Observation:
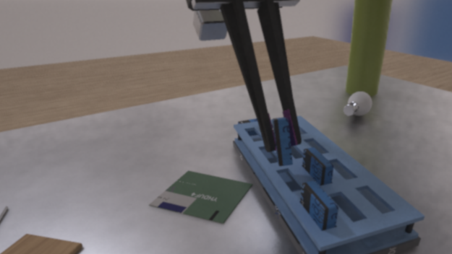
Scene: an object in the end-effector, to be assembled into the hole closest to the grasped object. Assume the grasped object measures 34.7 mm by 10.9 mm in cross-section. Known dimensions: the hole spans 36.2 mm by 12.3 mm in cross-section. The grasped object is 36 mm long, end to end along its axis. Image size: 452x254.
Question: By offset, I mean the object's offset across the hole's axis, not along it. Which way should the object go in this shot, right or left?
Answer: It should go right.
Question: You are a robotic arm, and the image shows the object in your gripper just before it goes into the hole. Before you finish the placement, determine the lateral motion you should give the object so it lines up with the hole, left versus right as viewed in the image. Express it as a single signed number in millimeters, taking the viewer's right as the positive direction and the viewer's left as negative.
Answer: +5 mm
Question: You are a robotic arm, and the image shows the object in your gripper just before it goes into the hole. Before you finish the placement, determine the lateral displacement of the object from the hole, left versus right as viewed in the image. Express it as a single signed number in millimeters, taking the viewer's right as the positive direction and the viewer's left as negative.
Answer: -5 mm
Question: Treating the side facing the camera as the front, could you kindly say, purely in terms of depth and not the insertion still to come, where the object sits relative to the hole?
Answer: In front of it
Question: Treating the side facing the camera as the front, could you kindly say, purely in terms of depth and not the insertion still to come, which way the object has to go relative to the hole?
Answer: Toward the back
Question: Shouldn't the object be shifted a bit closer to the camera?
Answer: No
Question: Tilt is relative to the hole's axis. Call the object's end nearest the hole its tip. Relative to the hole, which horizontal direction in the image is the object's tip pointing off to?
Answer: Right
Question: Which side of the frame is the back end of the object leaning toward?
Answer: Left
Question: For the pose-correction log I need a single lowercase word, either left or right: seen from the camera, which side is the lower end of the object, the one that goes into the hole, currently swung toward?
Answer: right
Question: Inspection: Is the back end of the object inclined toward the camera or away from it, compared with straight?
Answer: The back end is inclined 19° away from the camera.
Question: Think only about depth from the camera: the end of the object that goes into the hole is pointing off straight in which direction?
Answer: Toward the camera
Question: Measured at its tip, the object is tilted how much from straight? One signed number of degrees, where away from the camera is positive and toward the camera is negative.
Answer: -19°
